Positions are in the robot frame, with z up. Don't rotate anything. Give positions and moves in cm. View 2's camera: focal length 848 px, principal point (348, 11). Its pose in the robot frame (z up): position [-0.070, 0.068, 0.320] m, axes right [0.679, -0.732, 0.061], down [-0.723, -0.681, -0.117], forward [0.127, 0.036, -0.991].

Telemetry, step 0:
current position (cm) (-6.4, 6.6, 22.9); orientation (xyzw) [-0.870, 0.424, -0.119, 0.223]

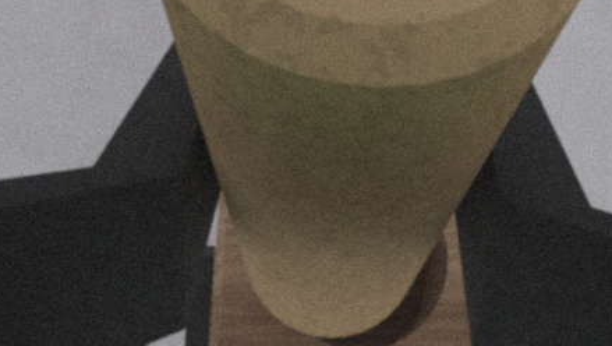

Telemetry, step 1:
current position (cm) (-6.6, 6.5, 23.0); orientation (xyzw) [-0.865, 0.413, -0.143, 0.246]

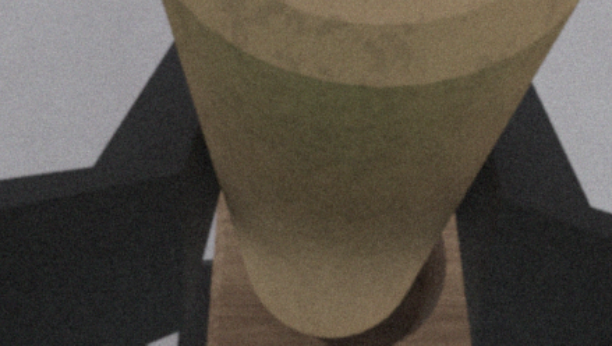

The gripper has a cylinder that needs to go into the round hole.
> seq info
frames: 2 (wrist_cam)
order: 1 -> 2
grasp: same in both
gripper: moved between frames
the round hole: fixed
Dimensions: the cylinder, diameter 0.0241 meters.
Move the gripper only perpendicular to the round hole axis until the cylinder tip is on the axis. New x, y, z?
(-6.3, 6.1, 23.0)
